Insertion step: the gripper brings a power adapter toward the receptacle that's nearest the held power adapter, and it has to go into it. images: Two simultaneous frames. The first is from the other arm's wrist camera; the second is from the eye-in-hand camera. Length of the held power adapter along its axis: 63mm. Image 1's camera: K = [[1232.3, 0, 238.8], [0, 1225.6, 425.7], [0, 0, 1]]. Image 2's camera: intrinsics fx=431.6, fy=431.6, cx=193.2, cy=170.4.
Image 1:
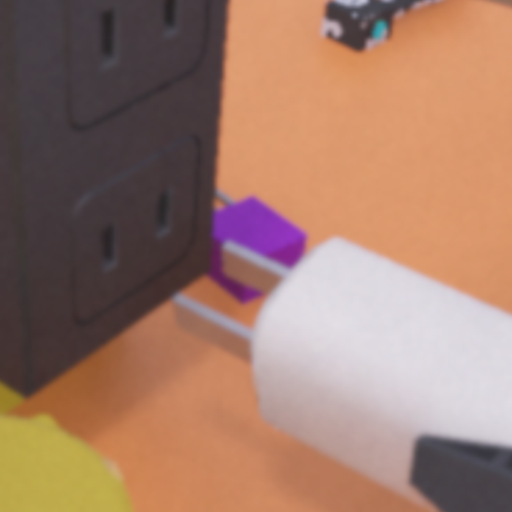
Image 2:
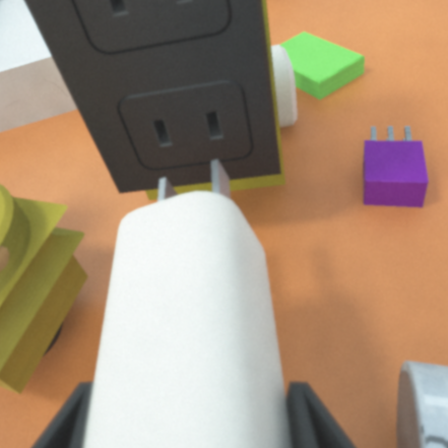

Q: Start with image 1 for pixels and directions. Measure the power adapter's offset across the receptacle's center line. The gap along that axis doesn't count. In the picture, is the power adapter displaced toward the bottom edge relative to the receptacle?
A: Yes

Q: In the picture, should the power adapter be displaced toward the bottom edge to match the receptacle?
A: No

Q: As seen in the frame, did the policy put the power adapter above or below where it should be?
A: Below

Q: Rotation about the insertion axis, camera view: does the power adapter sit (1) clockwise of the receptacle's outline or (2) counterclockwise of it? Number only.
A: 2

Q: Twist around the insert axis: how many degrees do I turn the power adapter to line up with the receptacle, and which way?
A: 13°, clockwise

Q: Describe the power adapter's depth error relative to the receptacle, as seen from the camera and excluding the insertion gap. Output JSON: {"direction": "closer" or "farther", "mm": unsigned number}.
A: {"direction": "farther", "mm": 4.0}

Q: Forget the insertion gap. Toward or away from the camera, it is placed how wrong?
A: Too far away from the camera

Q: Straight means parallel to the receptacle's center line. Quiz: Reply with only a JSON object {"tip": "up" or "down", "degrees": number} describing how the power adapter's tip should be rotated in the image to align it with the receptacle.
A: {"tip": "up", "degrees": 2}

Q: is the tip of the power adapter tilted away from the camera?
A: no

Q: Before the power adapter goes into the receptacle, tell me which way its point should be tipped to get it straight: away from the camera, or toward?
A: Away
